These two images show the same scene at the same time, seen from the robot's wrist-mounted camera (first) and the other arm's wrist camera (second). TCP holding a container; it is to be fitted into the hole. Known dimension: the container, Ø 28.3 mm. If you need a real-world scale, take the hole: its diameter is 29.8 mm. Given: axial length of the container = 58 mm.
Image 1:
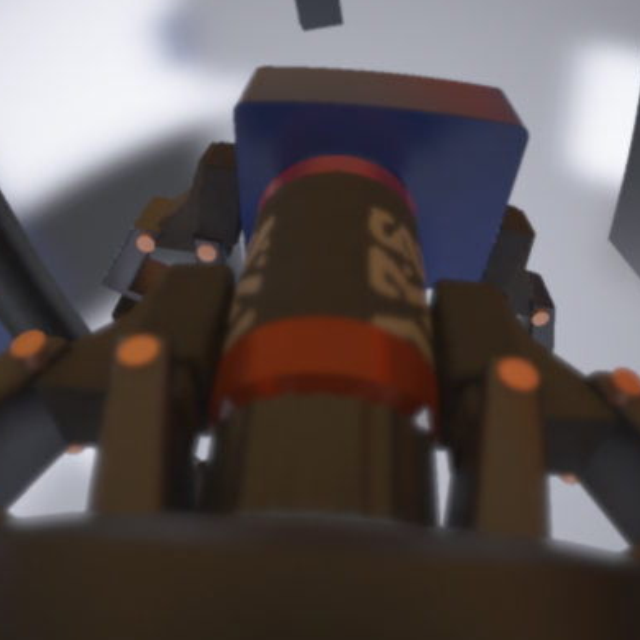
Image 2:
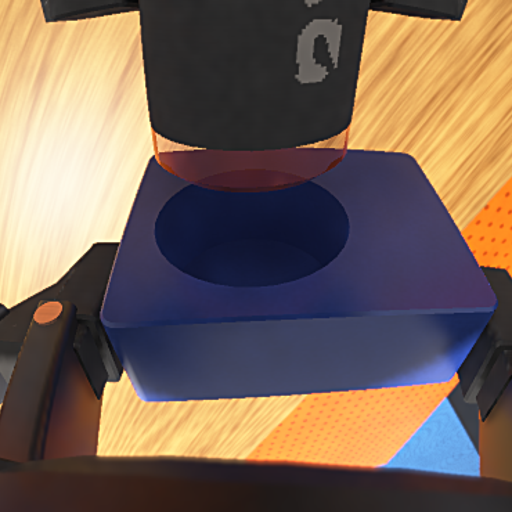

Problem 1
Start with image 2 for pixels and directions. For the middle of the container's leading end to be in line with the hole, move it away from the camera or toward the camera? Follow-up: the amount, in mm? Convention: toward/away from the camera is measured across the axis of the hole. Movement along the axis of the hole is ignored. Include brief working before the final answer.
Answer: Image 2: leading end at [250, 150], hole at [251, 217]
Image 1: leading end at [337, 218], hole at [338, 214]
Let g be the gap along the axis, d the offset away from image 2's camera, and s the offset to the right in image 2
s ≈ -0.2 mm
In image 2 it looks 10.3 mm out along the axis: 0.81 g + 0.59 d = 10.3
In image 1 it looks 0.7 mm out along the axis: 0.59 g - 0.81 d + 0.02 s = 0.7
Solving: g = 8.7 mm, d = 5.5 mm
Answer: 5.5 mm toward

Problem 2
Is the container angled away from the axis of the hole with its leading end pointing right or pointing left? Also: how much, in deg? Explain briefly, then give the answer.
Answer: Leading end at [250, 150]
20 mm back along its center line: [253, 18]
If it were straight, that would be at [254, 18]
The difference has a component of 0.9 px left
At about 7.91 px/mm, that's 0.9 / 7.91 = 0.1 mm
Its rear end leans asin(0.1 / 20) = 0° that way
Answer: 0°
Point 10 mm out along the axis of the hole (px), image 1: [336, 245]
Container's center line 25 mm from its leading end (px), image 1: [330, 320]
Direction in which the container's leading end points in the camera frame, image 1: [0.03, -0.80, 0.60]
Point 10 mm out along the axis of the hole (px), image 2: [252, 159]
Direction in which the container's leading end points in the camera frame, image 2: [-0.09, 0.62, 0.78]
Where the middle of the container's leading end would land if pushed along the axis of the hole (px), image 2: [250, 197]
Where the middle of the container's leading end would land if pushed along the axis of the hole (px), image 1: [339, 191]
